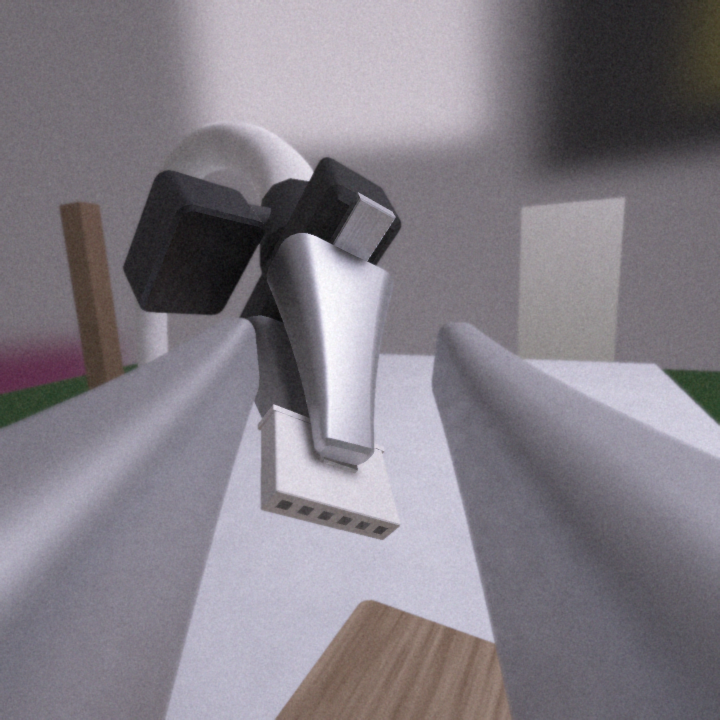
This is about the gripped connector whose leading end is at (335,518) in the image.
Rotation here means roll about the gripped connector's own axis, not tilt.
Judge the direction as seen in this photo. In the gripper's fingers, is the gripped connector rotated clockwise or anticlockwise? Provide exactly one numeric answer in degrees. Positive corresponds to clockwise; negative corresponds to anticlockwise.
6
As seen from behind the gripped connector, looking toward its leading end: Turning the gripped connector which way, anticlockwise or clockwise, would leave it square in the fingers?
clockwise
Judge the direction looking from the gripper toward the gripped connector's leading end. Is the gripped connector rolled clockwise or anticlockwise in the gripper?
anticlockwise
